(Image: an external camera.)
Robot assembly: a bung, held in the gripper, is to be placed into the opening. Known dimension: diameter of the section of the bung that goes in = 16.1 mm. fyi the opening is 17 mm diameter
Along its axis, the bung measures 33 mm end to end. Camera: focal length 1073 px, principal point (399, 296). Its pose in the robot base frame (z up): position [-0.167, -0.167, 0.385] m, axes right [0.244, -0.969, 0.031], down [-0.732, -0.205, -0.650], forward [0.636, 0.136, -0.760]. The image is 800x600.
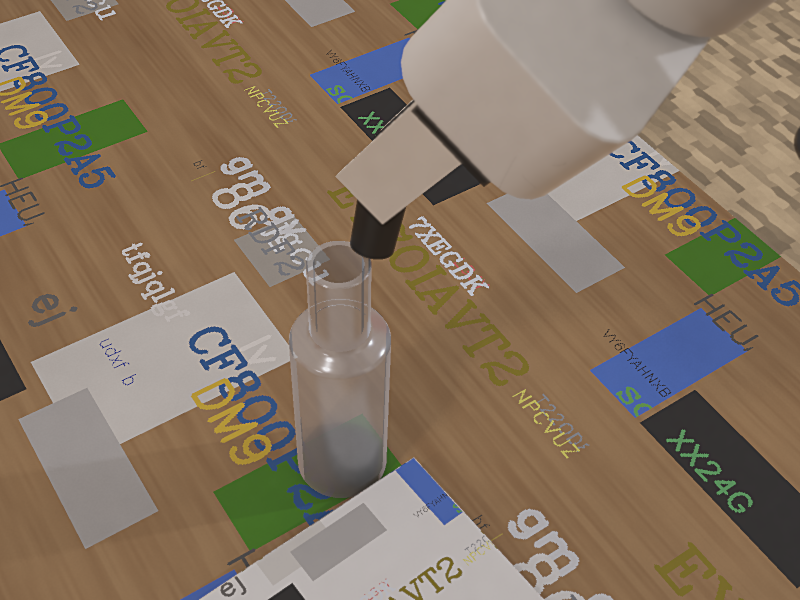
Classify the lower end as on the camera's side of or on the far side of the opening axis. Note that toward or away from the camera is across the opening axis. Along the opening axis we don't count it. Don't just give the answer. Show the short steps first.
Lower end at (372, 246), opening at (338, 263)
Gap along the axis ≈ 2.8 mm
Pushed straight in, it lands at (371, 252)
Its miss has a component of 11.3 px away from the camera
Scale that way ≈ 2.21 px/mm
Offset = 11.3 / 2.21 = 5.1 mm
So: Far side
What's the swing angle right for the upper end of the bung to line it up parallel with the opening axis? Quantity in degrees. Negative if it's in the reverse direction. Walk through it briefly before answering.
Lower end at (372, 246)
10 mm back along its center line: (377, 221)
If it were straight, that would be at (372, 225)
The difference has a component of 5.3 px right
At about 3.06 px/mm, that's 5.3 / 3.06 = 1.7 mm
Its upper end leans asin(1.7 / 10) = 10° that way, so its lower end points left
So: -10
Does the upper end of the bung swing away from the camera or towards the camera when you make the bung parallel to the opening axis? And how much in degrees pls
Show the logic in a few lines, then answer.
If it were straight, the bung would be seen about 43° from end-on
It's seen about 58° from end-on
Its upper end leans 58 - 43 = 15° away from the camera, so its lower end points towards the camera
So: 15° towards
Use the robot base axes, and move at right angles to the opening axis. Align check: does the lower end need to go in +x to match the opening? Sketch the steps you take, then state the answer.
Move right ≈ -11.1 mm, along [0.27, -0.96, 0.00]
Move away from the camera ≈ -5.1 mm, along [0.96, 0.27, 0.00]
x: -11.1 × 0.27 + -5.1 × 0.96 = -7.9 mm
So: No
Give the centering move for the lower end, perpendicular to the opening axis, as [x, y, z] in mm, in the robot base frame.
[-7.9, 9.3, 0.0]
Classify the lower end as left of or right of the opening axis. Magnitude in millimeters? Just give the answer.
11.1 mm right
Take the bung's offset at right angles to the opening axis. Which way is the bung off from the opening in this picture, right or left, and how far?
Right, 11.1 mm
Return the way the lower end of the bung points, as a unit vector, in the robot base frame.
[-0.28, 0.10, -0.96]
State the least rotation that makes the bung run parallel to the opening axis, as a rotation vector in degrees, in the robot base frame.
[-6, -16, 0]
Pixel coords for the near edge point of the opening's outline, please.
(338, 283)
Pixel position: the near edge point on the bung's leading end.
(373, 259)
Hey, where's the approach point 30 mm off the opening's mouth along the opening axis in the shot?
(337, 198)
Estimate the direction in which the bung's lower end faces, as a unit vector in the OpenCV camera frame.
[-0.20, 0.80, 0.57]
